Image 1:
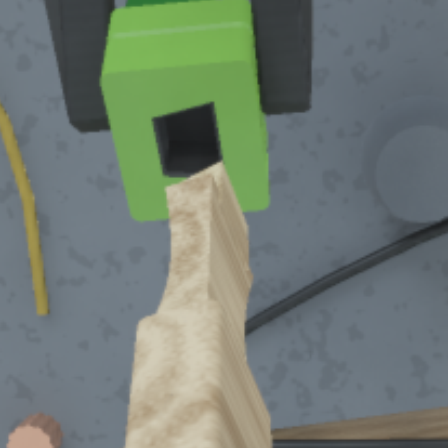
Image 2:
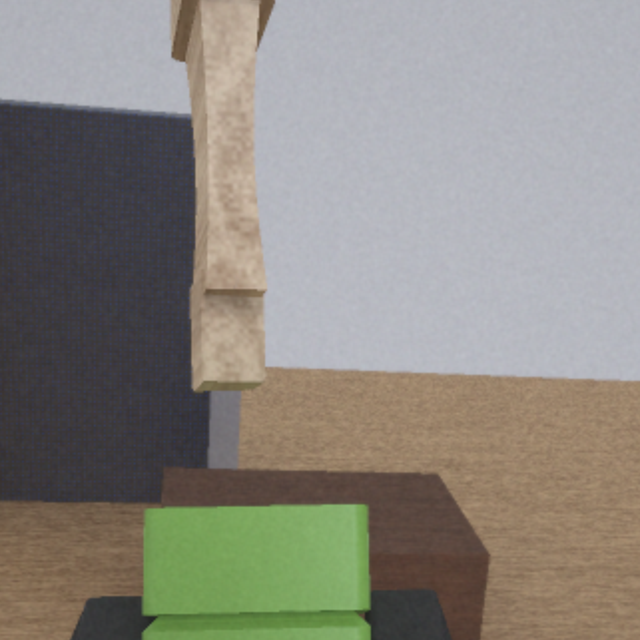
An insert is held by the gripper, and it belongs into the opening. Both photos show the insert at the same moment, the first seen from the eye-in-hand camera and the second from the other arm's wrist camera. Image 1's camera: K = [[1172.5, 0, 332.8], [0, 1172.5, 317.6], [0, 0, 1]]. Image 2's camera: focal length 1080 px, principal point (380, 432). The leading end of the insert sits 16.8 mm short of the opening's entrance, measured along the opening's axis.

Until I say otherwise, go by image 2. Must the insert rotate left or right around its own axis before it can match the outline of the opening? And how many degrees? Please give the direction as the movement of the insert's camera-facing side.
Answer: left, 12°
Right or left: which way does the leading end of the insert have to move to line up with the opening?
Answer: right
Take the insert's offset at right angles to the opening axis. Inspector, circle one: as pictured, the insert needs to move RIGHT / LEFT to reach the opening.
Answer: Right
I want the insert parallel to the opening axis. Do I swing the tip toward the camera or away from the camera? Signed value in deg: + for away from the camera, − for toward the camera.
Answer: -7
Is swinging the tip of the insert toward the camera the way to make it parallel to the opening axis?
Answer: yes
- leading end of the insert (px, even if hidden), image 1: (211, 200)
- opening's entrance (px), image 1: (188, 144)
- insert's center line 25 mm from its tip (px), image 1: (208, 286)
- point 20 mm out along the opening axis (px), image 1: (185, 215)
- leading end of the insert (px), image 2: (228, 386)
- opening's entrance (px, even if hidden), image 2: (262, 520)
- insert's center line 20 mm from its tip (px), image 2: (225, 227)
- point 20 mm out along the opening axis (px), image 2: (261, 361)
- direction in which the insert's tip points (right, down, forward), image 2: [0.03, 1.00, -0.06]
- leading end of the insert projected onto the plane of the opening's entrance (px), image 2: (228, 520)
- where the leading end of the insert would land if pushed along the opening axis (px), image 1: (213, 141)
